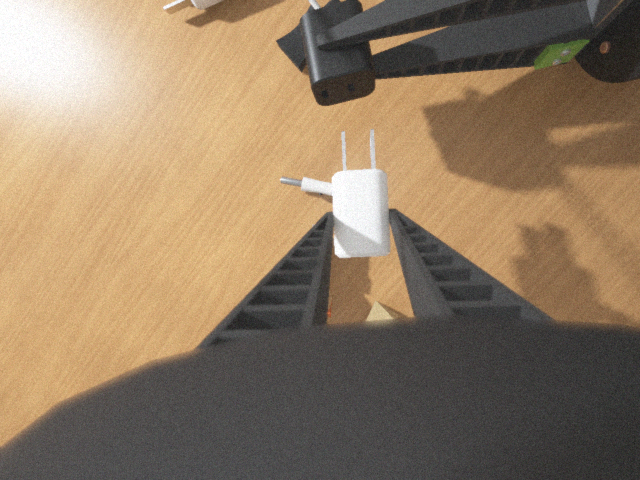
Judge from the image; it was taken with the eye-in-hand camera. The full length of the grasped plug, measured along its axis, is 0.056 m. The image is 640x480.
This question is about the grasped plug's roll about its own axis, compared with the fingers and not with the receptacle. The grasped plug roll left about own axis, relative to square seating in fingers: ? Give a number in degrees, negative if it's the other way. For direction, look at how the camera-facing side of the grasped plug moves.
0.0
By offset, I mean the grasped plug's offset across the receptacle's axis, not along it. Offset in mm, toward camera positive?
4 mm
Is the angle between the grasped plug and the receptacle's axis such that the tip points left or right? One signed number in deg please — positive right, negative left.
8.0
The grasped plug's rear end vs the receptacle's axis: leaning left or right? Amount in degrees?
8.0° left
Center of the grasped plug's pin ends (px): (357, 132)
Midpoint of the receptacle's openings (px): (337, 91)
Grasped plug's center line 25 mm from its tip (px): (359, 187)
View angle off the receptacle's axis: 63.3°
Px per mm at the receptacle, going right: 2.2
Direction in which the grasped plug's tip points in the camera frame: [-0.04, -1.00, 0.04]
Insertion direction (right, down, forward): [-0.17, -0.98, 0.08]
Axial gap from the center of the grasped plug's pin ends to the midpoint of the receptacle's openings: 23 mm
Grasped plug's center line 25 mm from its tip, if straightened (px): (367, 186)
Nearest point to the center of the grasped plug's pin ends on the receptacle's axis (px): (346, 137)
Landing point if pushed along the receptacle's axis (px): (348, 84)
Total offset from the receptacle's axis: 6 mm
